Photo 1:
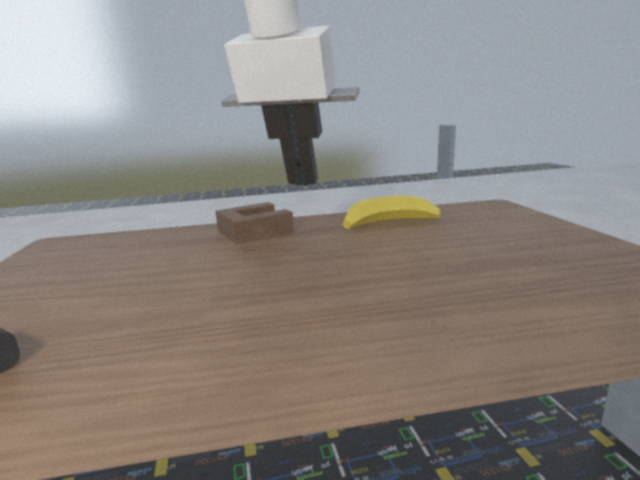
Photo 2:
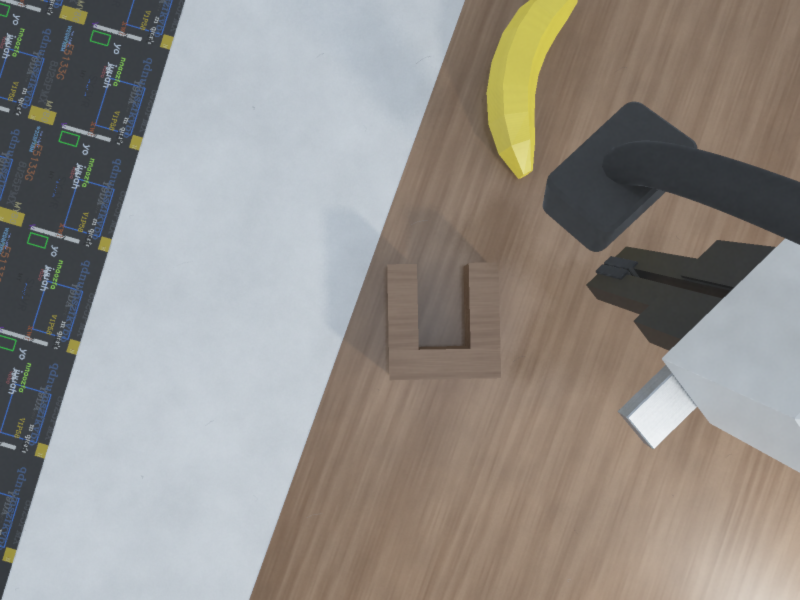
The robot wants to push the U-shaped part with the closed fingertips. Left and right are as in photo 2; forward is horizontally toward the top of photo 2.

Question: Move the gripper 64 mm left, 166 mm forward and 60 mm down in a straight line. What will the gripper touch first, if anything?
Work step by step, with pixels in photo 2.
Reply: Path of the gripper's tip: [609, 272] to [476, 36]
Height above the table: 71 mm to 11 mm
After 129 mm, a finger hits the banana at [524, 102].
Answer: The banana
